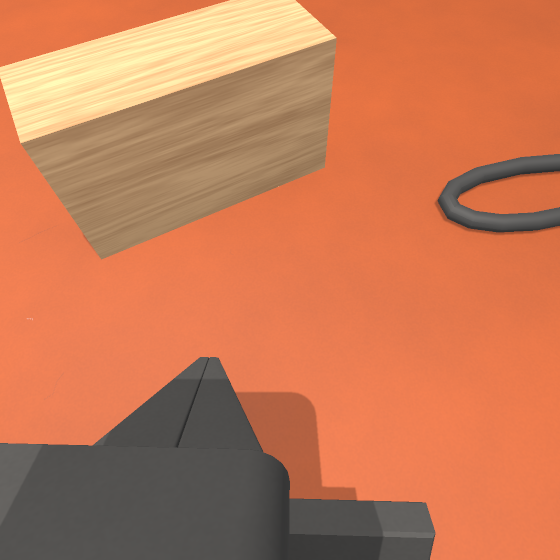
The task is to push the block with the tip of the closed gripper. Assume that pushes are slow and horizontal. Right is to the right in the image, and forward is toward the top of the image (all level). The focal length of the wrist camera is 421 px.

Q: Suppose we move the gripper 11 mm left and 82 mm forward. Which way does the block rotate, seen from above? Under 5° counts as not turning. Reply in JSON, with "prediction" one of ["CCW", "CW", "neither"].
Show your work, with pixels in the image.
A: The push goes from (210, 366) to (199, 154).
In the image, it goes mostly up.
The center of mass is at (188, 126). Projected to the push's height, it's at (195, 153).
The push's line passes through the center of mass.
Pushing up, through the center of mass, slides it with almost no turn.
Answer: {"prediction": "neither"}
